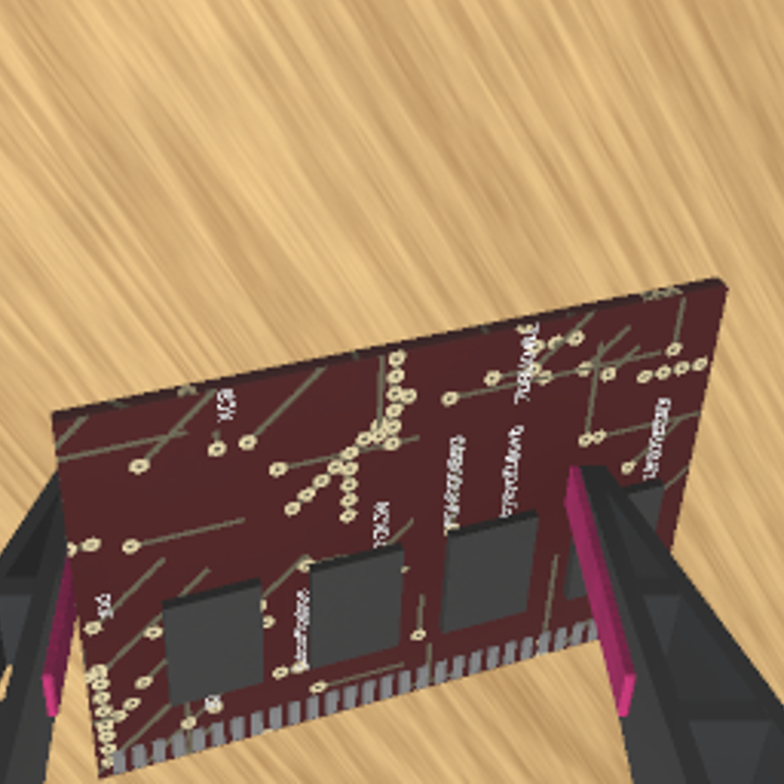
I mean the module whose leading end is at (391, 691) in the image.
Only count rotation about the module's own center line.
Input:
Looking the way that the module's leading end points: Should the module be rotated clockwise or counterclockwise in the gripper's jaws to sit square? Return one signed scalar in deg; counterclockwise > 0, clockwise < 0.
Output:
-16

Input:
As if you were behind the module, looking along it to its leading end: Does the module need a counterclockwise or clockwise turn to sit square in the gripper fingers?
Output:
Clockwise

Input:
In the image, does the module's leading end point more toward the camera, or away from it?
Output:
Away
